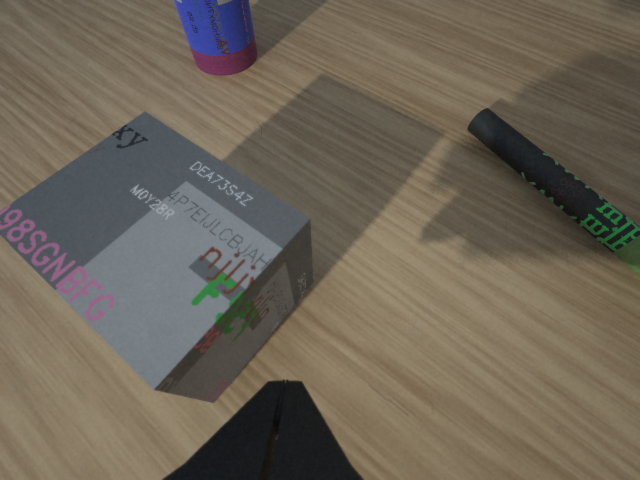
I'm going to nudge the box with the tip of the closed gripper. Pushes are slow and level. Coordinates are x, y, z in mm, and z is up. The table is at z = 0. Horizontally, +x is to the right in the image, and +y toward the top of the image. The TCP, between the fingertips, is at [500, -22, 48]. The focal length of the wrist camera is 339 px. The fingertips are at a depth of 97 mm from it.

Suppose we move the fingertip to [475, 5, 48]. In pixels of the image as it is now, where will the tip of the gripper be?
[213, 294]

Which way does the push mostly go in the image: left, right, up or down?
up

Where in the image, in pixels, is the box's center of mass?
[179, 256]

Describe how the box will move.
It slides along with almost no turn.
